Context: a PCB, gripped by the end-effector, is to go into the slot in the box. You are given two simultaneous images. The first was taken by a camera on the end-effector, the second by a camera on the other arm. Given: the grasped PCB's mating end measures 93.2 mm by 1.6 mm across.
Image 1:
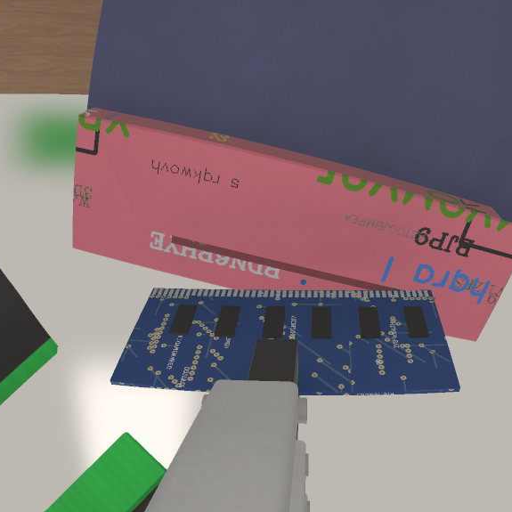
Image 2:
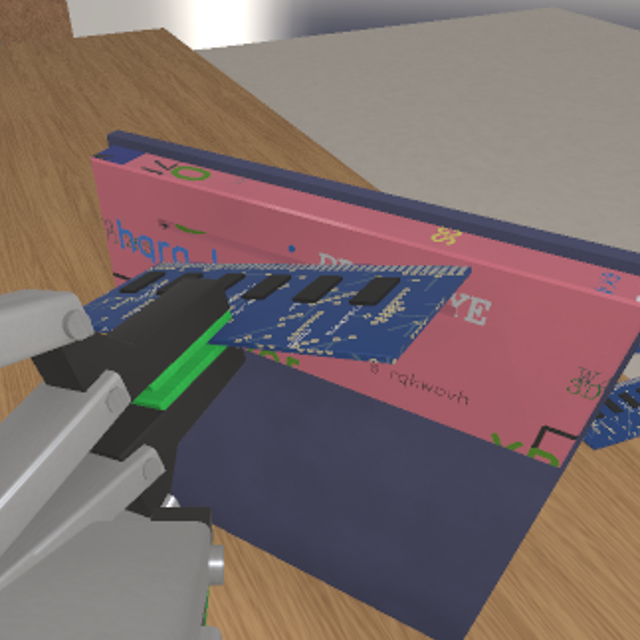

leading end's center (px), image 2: (290, 266)

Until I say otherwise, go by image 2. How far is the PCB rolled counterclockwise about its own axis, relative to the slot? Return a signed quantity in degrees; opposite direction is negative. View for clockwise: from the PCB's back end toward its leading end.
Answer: 15

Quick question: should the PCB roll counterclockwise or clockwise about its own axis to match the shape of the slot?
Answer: clockwise
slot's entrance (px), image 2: (291, 262)

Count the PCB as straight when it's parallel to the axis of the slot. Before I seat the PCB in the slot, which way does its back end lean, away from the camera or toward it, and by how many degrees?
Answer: Toward the camera, by 2 degrees.

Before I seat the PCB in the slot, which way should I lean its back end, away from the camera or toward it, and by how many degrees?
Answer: Away from the camera, by 2 degrees.

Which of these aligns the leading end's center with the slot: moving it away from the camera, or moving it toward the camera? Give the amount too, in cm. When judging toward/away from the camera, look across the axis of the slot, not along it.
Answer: away, 0.60 cm
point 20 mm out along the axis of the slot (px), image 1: (304, 304)

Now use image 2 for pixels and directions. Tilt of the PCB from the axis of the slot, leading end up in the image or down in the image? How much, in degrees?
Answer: down, 3°

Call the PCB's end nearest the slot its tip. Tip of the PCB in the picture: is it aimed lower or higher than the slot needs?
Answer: lower
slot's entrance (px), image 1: (306, 271)
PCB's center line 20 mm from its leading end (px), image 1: (285, 332)
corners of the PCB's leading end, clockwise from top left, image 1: (159, 287), (423, 289), (423, 293), (160, 291)
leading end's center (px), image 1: (289, 291)
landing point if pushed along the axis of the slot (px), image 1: (290, 278)
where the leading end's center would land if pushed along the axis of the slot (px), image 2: (306, 253)
